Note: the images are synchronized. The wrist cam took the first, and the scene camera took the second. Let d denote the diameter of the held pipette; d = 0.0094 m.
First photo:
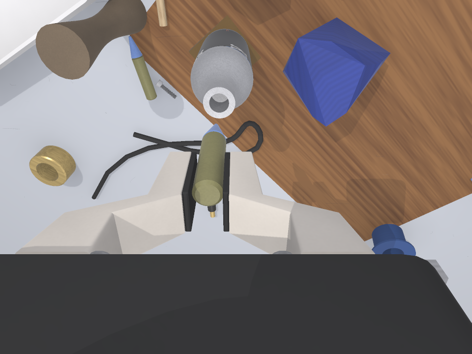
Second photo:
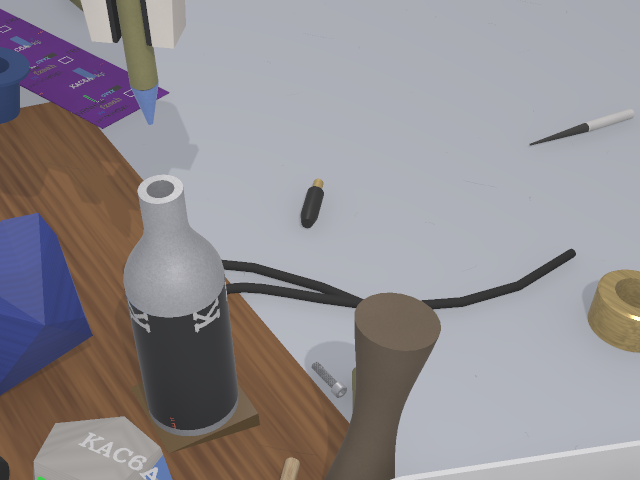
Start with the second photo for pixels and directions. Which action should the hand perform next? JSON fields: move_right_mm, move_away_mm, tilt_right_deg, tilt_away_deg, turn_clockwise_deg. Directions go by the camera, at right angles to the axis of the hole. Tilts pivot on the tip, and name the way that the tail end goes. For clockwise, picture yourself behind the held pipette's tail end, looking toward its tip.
{"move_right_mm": -0.1, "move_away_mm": 0.0, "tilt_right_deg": 0, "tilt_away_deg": 0, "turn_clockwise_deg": 0}
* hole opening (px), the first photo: (219, 103)
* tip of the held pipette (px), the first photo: (216, 125)
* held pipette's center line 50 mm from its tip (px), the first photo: (208, 189)
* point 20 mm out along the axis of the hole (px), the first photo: (217, 117)
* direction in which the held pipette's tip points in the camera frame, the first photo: [0.00, -0.51, 0.86]
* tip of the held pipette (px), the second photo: (150, 123)
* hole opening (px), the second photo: (160, 189)
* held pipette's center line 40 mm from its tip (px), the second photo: (134, 21)
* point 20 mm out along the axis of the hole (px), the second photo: (153, 144)
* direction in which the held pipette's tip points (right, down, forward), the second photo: [0.03, 0.74, 0.67]
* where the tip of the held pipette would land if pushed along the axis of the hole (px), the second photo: (160, 188)
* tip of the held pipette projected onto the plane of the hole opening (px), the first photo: (218, 103)
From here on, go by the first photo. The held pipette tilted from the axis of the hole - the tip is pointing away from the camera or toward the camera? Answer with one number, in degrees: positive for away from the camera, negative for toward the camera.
0
